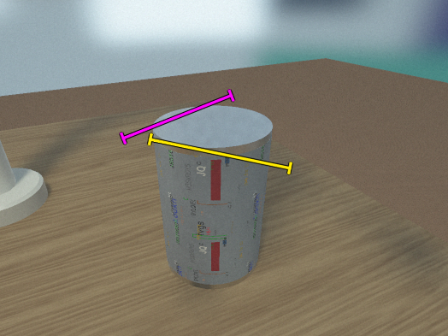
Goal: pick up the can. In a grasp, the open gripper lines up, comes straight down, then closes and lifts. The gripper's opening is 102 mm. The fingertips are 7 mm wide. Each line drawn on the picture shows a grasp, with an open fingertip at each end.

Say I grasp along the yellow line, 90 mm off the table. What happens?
It's held firmly, and lifts cleanly.
